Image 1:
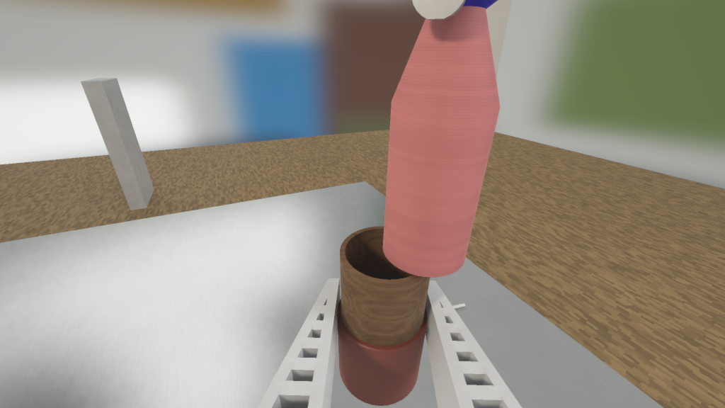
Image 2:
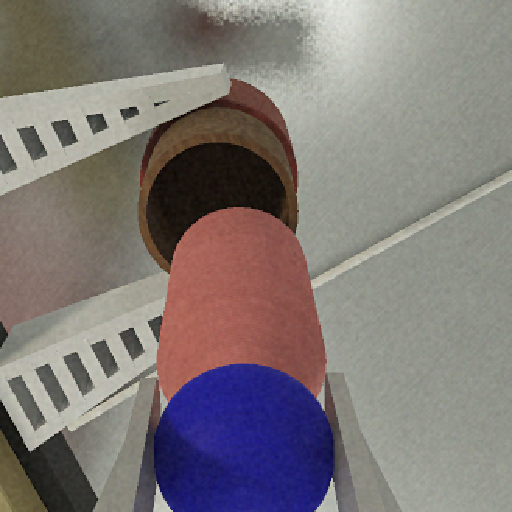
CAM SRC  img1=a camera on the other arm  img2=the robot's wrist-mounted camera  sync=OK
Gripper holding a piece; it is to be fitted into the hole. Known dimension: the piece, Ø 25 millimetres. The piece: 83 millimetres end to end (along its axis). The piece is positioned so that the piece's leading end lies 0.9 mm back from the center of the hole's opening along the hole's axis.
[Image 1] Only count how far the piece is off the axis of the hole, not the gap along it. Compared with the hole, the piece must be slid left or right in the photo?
Left
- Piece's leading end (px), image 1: (422, 250)
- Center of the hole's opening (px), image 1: (385, 250)
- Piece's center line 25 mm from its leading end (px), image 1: (433, 175)
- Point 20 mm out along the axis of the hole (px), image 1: (389, 193)
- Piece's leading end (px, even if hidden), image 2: (238, 273)
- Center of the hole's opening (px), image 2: (217, 214)
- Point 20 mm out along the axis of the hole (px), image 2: (216, 246)
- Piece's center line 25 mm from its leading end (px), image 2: (240, 321)
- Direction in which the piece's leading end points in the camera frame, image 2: [-0.01, -0.43, 0.90]
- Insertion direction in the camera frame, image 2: [-0.01, -0.43, 0.90]
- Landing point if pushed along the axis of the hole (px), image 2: (238, 271)
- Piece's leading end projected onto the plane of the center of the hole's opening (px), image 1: (422, 252)
